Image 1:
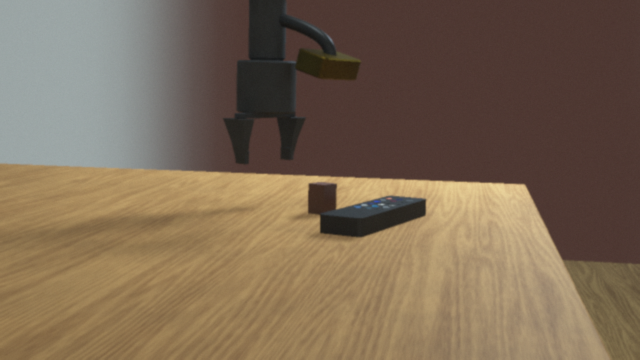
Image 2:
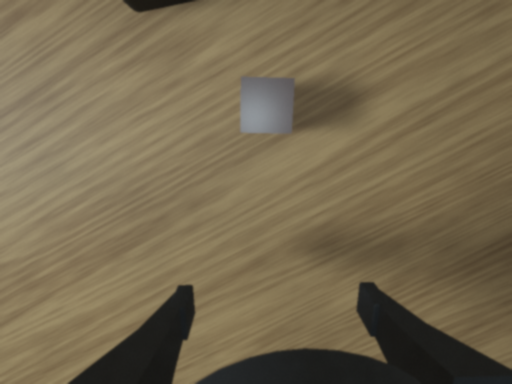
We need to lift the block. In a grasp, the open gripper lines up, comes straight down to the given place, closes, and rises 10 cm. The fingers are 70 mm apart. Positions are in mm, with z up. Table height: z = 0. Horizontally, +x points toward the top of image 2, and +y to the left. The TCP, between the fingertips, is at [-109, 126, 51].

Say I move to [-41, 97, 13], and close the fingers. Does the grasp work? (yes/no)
no

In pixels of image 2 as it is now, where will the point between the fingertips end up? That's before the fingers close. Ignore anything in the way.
[329, 131]

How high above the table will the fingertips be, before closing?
13 mm

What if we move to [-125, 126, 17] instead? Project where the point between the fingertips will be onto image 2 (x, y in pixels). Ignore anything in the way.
[270, 283]

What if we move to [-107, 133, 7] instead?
[258, 246]

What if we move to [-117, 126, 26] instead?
[271, 280]

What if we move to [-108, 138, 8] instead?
[249, 248]

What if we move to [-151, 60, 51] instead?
[412, 371]

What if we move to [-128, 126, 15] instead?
[270, 285]

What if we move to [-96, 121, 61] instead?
[292, 287]

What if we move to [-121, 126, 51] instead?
[275, 321]
